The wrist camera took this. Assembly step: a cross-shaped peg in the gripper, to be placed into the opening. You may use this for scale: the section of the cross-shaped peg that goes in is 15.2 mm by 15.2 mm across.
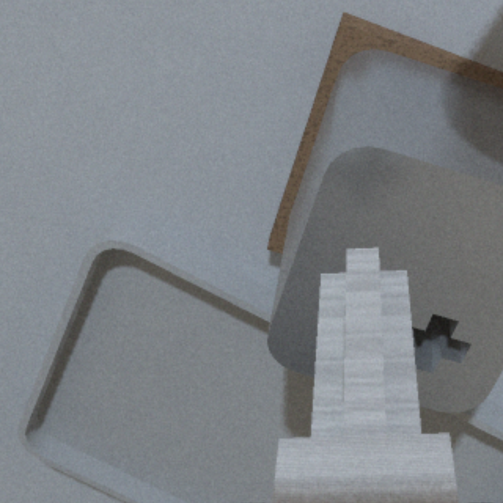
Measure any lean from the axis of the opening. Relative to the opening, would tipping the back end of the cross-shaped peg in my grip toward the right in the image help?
No
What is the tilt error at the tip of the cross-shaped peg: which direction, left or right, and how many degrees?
Left, 2°
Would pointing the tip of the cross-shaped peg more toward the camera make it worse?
No
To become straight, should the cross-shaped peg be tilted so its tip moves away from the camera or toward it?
It should be tilted so its tip moves toward the camera.
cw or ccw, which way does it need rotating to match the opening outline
cw
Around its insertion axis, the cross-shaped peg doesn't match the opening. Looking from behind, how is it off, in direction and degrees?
Counter-clockwise by 21°
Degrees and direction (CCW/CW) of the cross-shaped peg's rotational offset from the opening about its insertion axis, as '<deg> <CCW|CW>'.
21 CCW
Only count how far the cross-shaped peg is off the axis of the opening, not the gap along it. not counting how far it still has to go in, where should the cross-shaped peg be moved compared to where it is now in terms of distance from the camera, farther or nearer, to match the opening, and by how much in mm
farther, 31.5 mm
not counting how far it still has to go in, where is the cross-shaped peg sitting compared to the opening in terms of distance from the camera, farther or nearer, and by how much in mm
nearer, 31.5 mm
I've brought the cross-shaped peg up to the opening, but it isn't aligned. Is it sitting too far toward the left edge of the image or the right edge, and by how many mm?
The left edge, 13.3 mm
